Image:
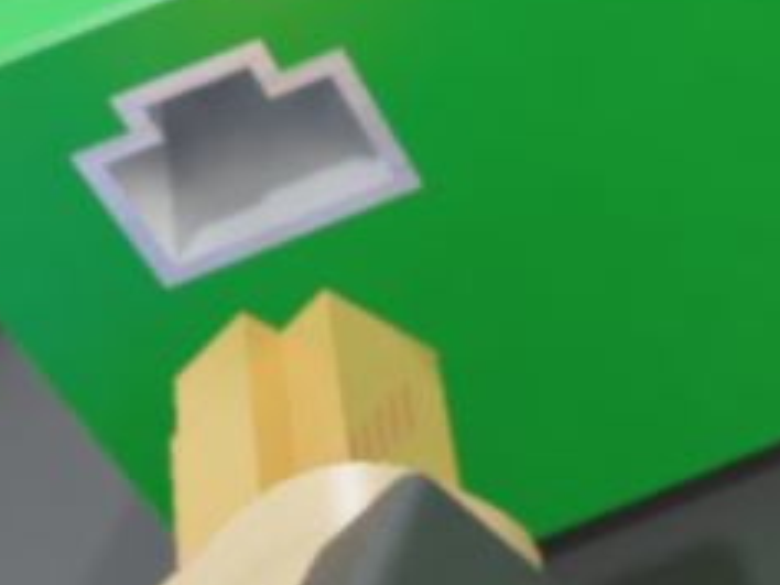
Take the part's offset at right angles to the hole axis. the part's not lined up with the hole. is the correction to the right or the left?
to the left
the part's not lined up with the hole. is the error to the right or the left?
to the right
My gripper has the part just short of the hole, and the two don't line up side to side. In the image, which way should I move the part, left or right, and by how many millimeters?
Left, 1.3 mm
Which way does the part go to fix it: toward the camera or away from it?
Toward the camera, 3.9 mm.
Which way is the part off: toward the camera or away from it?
Away from the camera, 3.9 mm.
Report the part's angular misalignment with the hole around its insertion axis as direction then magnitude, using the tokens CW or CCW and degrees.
CCW 26
